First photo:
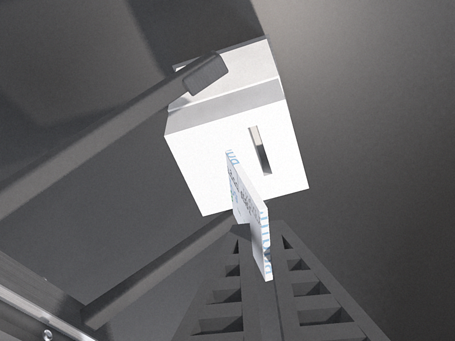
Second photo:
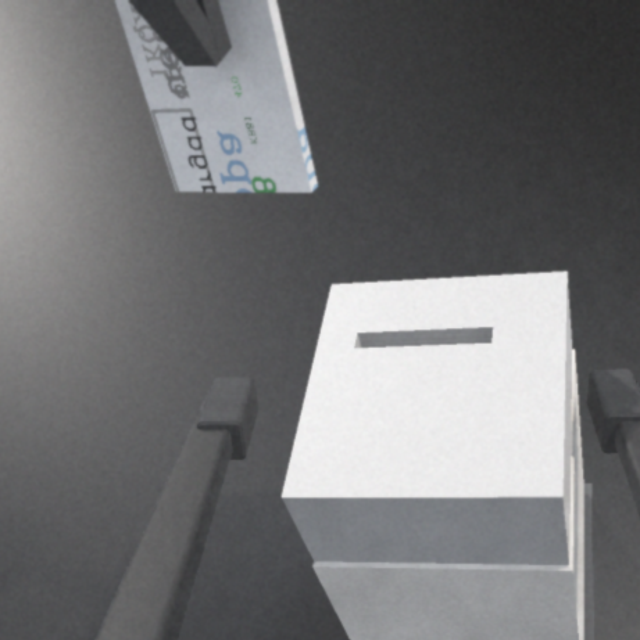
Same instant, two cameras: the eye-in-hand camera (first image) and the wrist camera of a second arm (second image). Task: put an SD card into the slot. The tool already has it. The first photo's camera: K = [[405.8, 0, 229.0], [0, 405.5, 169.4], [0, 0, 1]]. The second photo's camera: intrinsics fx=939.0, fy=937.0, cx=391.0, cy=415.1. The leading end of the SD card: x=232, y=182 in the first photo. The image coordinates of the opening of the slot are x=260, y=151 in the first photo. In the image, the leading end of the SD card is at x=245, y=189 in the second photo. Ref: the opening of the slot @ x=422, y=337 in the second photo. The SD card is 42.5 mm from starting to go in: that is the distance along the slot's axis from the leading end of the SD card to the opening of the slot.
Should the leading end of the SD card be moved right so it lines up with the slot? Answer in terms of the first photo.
yes
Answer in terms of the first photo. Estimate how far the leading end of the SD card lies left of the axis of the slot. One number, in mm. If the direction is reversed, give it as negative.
11
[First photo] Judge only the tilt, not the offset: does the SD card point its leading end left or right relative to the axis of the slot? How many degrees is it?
14° left
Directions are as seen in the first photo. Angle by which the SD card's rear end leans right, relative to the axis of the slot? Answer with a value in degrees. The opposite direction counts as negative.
14
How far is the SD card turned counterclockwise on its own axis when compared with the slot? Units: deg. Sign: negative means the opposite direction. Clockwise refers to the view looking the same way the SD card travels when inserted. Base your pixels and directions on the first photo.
-12
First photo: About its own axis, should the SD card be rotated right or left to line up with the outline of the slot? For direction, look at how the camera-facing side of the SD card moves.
left
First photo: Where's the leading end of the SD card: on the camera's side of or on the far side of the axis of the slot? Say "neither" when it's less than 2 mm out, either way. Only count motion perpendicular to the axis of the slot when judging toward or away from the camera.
camera's side
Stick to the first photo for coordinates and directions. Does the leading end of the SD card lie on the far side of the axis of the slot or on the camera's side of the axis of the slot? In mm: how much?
18 mm to the camera's side
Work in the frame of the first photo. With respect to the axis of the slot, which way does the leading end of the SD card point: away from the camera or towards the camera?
away
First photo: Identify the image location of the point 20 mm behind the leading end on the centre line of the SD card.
x=251, y=219
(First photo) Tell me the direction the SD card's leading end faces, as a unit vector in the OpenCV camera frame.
[-0.26, -0.48, 0.83]
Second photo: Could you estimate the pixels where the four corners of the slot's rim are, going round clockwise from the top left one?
x=357, y=332, x=493, y=326, x=492, y=343, x=353, y=348
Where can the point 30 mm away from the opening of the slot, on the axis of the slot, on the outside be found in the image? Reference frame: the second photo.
x=392, y=211
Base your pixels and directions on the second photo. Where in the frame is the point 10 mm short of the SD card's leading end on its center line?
x=227, y=125
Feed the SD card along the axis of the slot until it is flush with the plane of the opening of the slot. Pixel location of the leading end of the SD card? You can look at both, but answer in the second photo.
x=316, y=373
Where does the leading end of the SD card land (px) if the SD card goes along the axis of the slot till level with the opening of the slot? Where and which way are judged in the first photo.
x=228, y=119
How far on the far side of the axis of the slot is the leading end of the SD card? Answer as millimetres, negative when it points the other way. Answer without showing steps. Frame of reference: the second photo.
-1
